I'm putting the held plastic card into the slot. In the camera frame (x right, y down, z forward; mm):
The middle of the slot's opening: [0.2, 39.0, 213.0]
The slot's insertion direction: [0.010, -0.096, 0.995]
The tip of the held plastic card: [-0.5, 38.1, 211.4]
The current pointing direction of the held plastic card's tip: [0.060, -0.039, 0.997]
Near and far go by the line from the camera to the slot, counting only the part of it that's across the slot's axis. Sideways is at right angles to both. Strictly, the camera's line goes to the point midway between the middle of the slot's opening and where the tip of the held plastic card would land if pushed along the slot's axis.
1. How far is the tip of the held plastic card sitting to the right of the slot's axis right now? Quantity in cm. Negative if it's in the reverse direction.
-0.07

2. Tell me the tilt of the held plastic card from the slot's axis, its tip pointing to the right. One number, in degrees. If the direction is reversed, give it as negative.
3

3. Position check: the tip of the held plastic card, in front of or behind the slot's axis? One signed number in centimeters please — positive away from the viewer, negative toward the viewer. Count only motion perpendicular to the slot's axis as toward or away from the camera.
-0.10

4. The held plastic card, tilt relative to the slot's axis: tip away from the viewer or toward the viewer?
away
